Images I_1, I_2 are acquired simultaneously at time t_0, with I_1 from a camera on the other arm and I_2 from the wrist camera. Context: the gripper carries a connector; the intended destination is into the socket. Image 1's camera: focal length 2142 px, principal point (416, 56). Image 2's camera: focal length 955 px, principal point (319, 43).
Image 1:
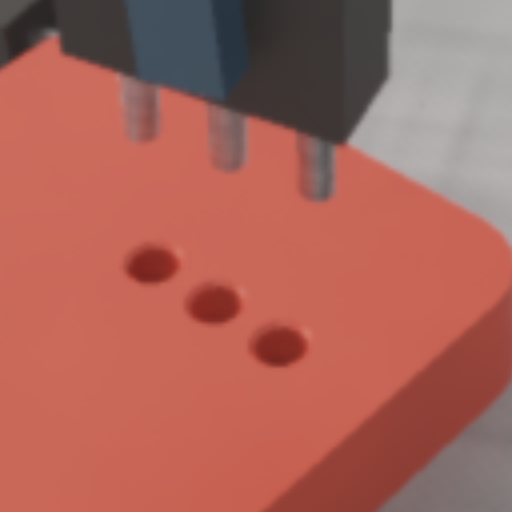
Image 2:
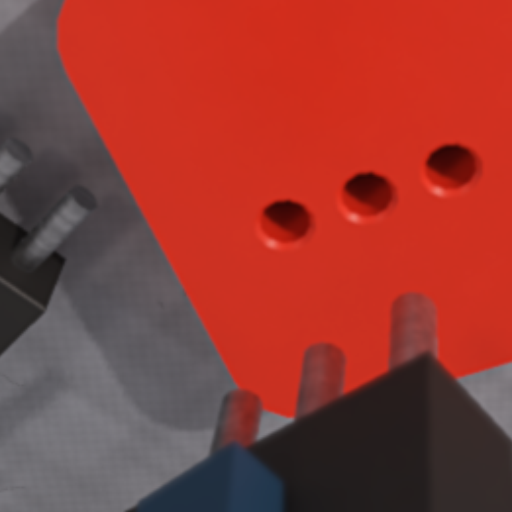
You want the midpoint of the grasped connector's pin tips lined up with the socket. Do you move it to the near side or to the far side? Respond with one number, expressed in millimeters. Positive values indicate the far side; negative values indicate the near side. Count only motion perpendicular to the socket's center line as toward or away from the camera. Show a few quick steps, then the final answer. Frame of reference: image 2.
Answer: Image 2: leading end at (324, 359), socket at (367, 198)
Image 1: leading end at (229, 159), socket at (215, 301)
Let g be the gap along the axis, d the offset away from image 2's camera, and s the offset to the right in image 2
s ≈ -6.1 mm
In image 2 it looks 17.0 mm out along the axis: 0.54 g + 0.84 d + 0.04 s = 17.0
In image 1 it looks 4.1 mm across the axis (right is positive): 0.93 d - 0.36 s = 4.1
Solving: g = 28.7 mm, d = 2.0 mm
Answer: -2.0
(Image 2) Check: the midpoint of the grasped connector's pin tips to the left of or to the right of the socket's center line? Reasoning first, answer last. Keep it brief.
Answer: Leading end at (324, 359), socket at (367, 198)
Gap along the axis ≈ 28.6 mm
Pushed straight in, it lands at (323, 212)
Its miss has a component of 44.6 px left
Scale that way ≈ 7.34 px/mm
Offset = 44.6 / 7.34 = 6.1 mm
Answer: Left
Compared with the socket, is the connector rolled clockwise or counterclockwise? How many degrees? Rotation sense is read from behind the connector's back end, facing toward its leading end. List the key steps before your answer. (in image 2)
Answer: Across its leading end, its midline runs from (228, 412) to (430, 300)
Matched to the socket, that would run from (207, 386) to (449, 330)
So it's rolled about 18° counterclockwise
Answer: Counterclockwise, 18°
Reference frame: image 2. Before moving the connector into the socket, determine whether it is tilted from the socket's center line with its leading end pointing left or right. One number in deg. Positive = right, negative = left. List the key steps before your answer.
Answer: Leading end at (324, 359)
10 mm back along its center line: (315, 431)
If it were straight, that would be at (325, 429)
The difference has a component of 9.6 px left
At about 10.02 px/mm, that's 9.6 / 10.02 = 1.0 mm
Its back end leans asin(1.0 / 10) = 6° that way, so its leading end points right
Answer: 6
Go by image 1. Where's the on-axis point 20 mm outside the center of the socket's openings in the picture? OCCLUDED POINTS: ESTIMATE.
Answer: (199, 189)
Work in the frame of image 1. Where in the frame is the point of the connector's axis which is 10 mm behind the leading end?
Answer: (226, 100)
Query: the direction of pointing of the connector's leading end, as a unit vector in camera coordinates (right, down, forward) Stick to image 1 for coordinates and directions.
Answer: [-0.03, 0.73, 0.68]
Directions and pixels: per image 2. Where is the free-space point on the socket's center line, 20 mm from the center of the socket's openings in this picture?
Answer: (375, 291)
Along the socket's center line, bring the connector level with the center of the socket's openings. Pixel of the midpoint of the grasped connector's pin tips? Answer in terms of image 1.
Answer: (250, 323)
